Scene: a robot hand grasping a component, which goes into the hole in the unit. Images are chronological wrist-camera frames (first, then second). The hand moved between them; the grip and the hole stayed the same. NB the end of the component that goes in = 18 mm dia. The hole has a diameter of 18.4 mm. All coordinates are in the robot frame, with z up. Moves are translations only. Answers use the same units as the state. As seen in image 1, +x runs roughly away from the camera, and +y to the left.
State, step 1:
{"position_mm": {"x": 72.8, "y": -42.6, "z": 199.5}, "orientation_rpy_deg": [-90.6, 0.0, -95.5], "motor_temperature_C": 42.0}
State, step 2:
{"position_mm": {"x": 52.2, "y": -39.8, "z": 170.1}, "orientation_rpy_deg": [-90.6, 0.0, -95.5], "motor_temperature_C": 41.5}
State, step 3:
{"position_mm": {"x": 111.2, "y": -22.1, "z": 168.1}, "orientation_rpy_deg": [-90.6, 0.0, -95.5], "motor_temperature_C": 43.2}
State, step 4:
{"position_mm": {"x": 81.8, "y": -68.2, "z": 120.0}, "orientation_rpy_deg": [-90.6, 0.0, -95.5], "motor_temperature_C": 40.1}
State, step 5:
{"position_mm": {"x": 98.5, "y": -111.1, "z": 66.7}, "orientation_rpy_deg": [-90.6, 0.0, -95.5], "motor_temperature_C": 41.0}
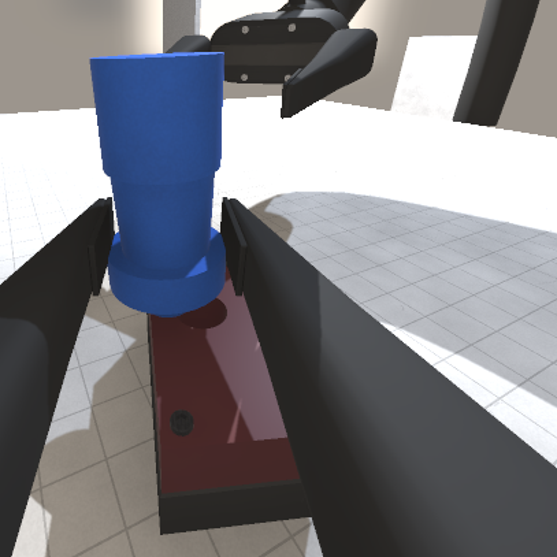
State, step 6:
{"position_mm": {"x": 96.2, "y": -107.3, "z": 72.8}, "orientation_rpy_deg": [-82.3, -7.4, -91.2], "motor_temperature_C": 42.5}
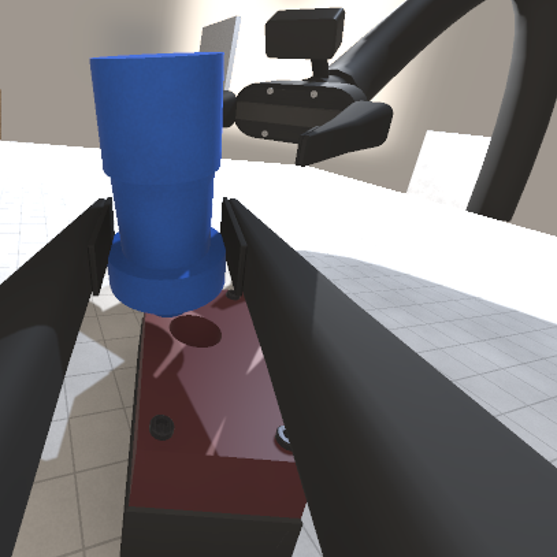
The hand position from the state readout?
{"x": 96.2, "y": -107.3, "z": 72.8}
